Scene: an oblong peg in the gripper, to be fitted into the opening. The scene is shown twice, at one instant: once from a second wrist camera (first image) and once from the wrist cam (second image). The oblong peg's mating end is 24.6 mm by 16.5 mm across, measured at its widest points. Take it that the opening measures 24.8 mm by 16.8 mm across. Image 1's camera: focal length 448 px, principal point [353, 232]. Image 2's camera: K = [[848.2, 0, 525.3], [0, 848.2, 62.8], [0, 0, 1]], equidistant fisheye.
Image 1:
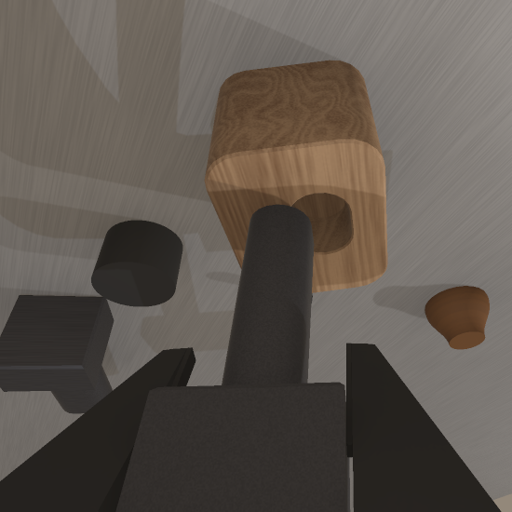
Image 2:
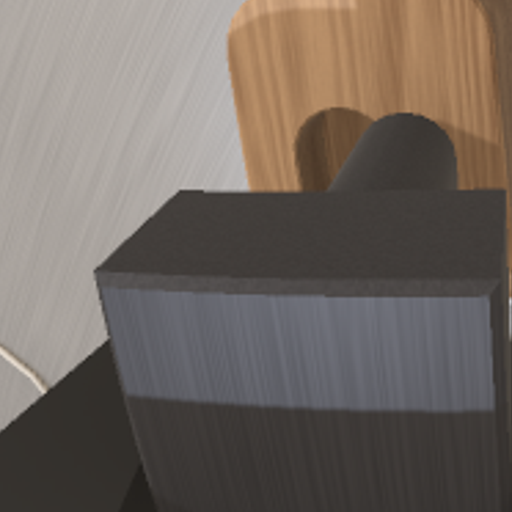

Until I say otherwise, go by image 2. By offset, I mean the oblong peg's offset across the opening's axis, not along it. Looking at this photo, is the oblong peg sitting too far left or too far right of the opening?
It's sitting too far right.
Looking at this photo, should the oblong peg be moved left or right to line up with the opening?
It should be moved left.
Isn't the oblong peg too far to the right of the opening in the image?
Yes
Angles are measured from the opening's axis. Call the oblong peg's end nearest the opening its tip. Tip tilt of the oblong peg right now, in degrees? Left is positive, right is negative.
+5°
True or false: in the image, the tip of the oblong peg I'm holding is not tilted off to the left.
False
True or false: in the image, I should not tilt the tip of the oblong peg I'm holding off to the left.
True
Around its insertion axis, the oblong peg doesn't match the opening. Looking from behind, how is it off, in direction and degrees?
Clockwise by 3°
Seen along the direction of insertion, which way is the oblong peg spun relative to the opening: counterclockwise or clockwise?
It's spun clockwise.
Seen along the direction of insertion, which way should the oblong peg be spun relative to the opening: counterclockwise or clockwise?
It should be spun counterclockwise.
